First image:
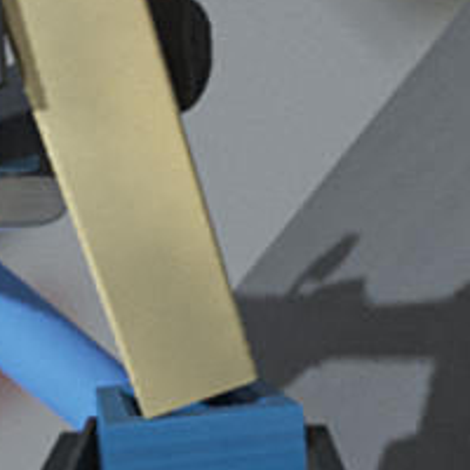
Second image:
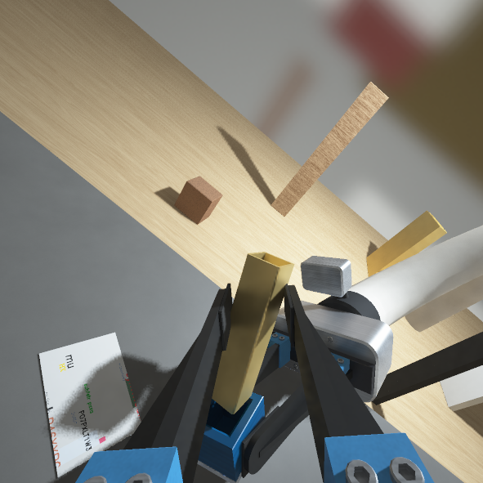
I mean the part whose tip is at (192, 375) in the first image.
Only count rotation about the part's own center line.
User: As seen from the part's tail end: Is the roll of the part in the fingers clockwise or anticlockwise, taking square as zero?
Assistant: clockwise
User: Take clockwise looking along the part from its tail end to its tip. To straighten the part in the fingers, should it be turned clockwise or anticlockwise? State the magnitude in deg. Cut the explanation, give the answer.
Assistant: anticlockwise, 30°
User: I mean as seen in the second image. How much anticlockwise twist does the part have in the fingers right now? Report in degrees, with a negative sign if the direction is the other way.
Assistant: -30
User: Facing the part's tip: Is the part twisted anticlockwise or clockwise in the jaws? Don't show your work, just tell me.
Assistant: anticlockwise
